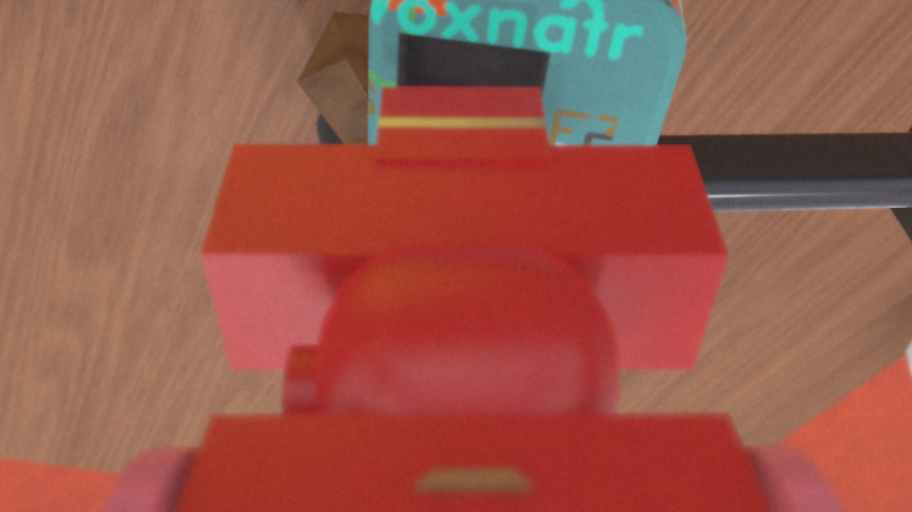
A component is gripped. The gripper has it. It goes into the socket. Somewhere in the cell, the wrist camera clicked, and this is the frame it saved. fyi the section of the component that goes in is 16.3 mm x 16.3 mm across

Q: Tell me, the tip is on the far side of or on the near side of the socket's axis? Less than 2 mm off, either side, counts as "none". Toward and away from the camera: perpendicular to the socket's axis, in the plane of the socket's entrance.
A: none
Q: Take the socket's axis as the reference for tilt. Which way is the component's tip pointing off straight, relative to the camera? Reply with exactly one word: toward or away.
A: away
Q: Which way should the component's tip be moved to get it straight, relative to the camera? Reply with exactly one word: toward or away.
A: toward
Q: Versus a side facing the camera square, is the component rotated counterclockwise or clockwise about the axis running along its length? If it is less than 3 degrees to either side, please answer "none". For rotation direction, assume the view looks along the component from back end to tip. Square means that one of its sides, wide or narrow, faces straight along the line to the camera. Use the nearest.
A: none
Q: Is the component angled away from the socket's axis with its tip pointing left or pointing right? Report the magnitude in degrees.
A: Left, 6 degrees
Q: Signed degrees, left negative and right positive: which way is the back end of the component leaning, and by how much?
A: +6°
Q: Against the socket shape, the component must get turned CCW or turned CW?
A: CW
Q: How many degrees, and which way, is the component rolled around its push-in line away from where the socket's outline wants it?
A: 4° counterclockwise.
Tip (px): (460, 146)
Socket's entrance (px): (467, 103)
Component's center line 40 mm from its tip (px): (467, 463)
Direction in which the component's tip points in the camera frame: [-0.01, -0.67, 0.74]
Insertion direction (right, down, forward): [0.11, -0.71, 0.70]
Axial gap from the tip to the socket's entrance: 8.4 mm
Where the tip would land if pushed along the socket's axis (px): (467, 100)
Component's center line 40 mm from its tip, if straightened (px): (407, 476)
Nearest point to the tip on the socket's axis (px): (460, 149)
